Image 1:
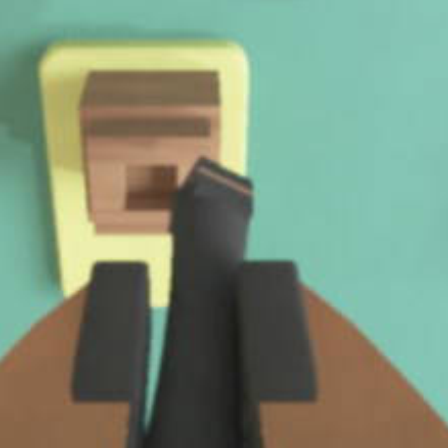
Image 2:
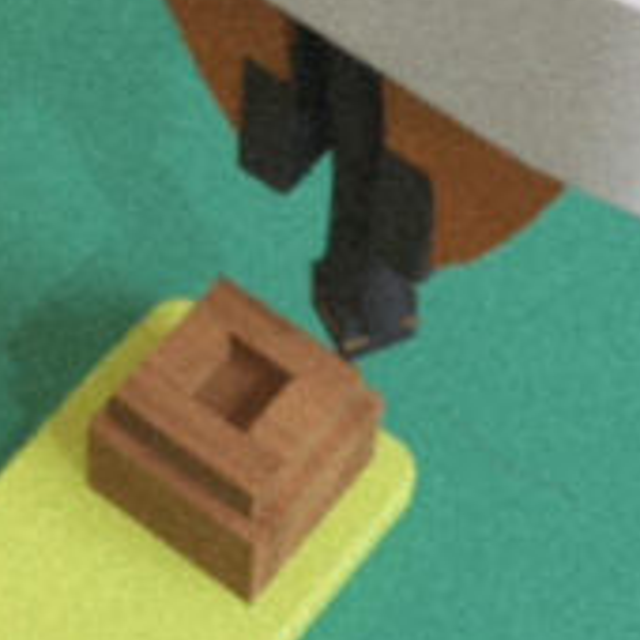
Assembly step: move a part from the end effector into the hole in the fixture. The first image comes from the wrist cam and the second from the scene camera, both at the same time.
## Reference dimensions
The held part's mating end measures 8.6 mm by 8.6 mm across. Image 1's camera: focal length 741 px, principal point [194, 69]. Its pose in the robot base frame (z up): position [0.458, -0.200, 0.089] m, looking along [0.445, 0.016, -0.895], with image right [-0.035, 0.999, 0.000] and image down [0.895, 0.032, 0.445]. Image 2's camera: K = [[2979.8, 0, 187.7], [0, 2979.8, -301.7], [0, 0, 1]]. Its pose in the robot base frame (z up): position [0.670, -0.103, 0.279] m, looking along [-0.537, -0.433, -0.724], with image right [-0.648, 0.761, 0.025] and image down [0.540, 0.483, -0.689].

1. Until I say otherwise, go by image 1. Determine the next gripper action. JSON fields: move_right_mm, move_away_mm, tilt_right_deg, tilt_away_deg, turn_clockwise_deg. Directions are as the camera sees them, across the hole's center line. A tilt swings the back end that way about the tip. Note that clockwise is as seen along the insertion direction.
{"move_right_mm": -9.6, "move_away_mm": 8.9, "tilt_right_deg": 4, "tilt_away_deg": -1, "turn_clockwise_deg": -28}

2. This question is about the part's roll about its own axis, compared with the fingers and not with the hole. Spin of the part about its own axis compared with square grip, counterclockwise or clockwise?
clockwise

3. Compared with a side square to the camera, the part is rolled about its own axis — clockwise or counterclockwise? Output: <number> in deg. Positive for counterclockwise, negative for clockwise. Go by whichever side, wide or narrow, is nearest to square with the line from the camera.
-25.6
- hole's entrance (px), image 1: [150, 188]
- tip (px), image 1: [212, 187]
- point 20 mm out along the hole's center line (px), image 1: [142, 272]
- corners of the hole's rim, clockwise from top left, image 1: [120, 165], [177, 165], [178, 211], [123, 211]
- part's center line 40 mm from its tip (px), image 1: [196, 431]
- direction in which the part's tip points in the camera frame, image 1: [0.06, -0.45, 0.89]
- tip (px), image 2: [362, 321]
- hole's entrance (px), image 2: [237, 381]
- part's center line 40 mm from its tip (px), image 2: [368, 92]
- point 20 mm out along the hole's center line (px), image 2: [244, 282]
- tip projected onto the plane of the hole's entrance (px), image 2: [355, 378]
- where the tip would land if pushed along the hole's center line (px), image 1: [210, 144]

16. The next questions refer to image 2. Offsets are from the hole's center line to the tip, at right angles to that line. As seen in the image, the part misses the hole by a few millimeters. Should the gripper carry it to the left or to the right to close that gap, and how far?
To the left, 13.0 mm

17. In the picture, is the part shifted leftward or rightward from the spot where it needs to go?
It's shifted rightward.

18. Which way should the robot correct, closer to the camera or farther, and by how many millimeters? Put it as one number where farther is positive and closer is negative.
-2.0 mm

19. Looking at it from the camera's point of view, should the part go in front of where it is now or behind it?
front
